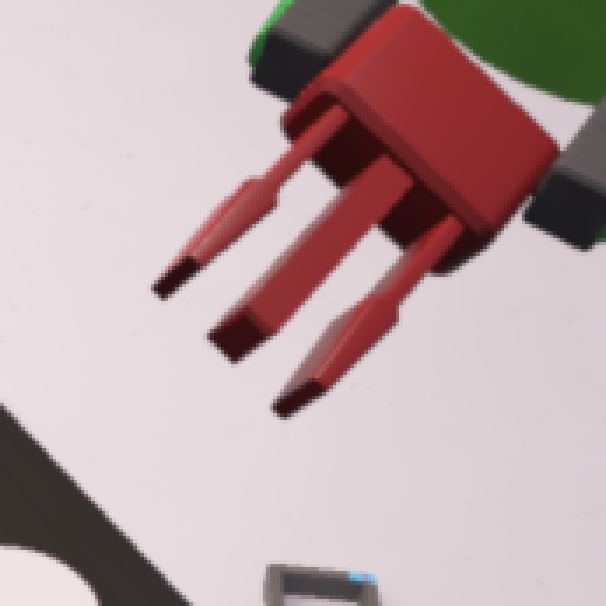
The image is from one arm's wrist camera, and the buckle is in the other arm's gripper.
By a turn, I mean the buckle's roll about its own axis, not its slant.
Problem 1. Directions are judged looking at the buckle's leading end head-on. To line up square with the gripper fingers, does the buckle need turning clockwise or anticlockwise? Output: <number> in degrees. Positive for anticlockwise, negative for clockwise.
20
